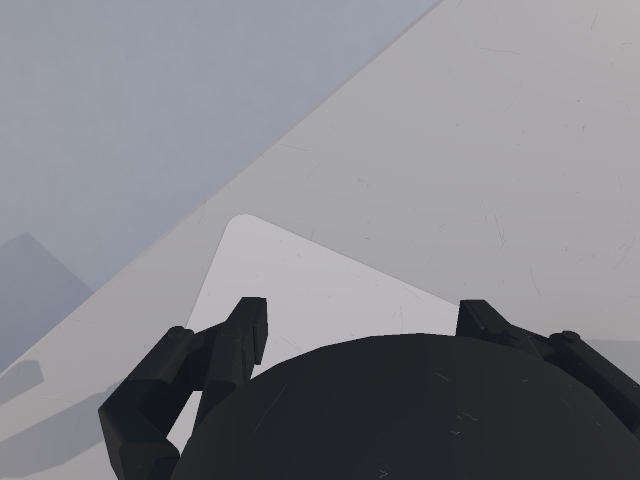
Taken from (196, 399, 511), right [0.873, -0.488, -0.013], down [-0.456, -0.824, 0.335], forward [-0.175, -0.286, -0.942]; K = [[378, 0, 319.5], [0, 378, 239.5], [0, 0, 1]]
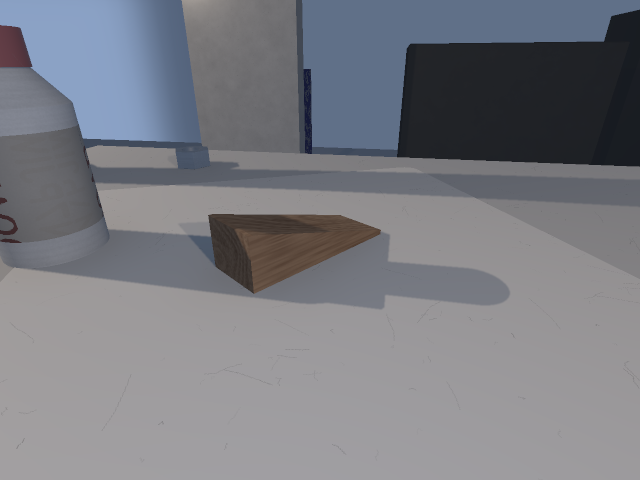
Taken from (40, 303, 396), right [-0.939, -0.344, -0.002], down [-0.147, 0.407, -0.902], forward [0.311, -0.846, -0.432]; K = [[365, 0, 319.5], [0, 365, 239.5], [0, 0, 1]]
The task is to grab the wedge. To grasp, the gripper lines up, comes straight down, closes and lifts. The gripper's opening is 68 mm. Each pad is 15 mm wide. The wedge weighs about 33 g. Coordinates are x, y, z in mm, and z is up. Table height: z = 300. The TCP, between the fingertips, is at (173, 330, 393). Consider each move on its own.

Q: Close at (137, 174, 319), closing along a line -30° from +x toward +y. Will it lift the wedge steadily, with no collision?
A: Yes

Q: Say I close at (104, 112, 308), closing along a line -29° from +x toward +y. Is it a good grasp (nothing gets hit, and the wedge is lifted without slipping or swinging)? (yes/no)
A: yes

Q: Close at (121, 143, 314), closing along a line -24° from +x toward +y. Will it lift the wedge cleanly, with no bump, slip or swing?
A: Yes.

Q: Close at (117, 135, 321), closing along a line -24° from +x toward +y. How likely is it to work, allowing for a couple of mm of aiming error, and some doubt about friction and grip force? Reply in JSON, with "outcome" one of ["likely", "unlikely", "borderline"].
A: {"outcome": "borderline"}

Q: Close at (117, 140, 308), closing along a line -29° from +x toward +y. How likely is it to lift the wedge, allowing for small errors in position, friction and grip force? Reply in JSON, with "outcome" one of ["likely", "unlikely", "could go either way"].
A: {"outcome": "likely"}

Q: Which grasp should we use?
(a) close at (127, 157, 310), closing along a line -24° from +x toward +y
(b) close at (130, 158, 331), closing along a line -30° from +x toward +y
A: (a)

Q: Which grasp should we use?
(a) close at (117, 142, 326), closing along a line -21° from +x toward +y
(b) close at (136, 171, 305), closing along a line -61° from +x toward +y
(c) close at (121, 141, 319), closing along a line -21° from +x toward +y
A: (c)
